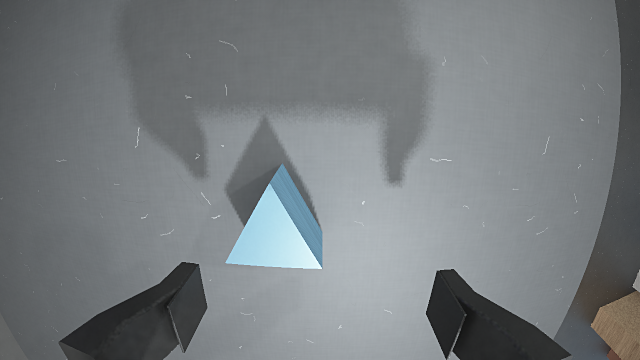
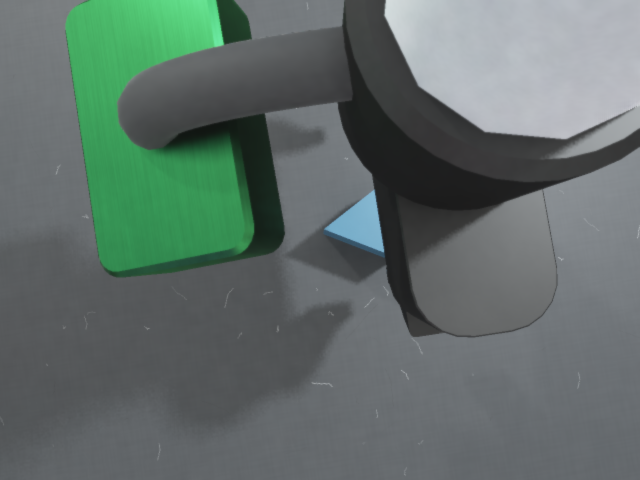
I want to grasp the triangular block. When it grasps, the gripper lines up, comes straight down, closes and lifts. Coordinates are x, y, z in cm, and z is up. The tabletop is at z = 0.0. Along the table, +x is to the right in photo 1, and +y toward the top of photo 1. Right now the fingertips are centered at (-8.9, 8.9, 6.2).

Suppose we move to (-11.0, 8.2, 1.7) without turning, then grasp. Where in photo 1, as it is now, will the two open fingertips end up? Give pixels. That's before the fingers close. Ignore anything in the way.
(199, 247) and (362, 255)

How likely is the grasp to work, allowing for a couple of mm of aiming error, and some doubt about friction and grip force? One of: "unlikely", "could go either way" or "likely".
likely
